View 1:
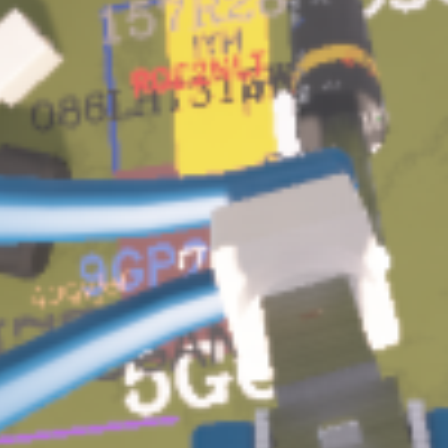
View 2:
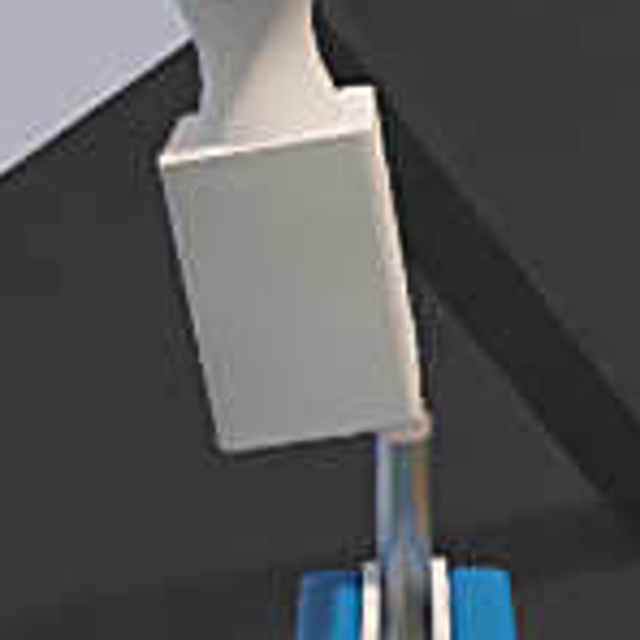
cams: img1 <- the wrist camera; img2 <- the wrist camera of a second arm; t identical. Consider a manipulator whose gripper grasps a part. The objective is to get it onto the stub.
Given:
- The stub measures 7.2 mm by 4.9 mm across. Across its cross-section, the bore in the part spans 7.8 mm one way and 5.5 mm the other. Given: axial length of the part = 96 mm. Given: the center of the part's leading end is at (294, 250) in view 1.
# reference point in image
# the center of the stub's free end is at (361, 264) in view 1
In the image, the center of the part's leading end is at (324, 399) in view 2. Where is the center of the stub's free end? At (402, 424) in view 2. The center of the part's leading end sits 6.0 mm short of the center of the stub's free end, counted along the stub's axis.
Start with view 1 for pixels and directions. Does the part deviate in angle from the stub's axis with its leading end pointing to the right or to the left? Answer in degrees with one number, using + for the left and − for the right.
3
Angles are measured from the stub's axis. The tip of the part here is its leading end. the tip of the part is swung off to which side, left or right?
left
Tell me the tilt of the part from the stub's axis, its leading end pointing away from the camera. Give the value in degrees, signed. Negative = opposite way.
9
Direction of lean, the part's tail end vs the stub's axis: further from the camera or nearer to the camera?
Nearer
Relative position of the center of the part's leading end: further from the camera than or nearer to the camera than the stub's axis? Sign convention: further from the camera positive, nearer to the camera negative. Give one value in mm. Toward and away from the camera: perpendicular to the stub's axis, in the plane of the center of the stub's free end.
-5.4
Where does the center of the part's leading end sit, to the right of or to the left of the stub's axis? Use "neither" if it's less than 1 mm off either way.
Left
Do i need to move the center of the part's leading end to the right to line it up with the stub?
Yes
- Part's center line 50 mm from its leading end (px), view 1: (323, 366)
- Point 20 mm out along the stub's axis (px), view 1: (370, 329)
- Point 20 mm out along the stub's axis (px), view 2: (399, 208)
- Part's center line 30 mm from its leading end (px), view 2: (255, 37)
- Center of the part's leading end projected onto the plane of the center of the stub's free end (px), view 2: (326, 464)
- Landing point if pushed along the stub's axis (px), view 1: (293, 232)
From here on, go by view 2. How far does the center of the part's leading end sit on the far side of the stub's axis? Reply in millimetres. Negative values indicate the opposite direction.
-7.3
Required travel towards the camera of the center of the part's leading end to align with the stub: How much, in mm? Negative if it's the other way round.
-7.3
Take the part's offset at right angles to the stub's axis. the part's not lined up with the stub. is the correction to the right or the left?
to the right
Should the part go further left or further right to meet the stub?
right
